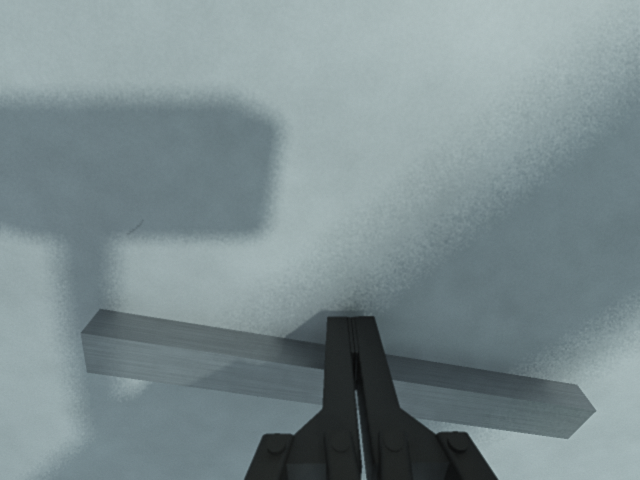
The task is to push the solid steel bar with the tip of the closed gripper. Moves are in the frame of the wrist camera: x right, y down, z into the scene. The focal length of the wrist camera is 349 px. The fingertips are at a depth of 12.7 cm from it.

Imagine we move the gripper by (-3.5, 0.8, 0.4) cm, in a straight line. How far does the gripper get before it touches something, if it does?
About 0.4 cm
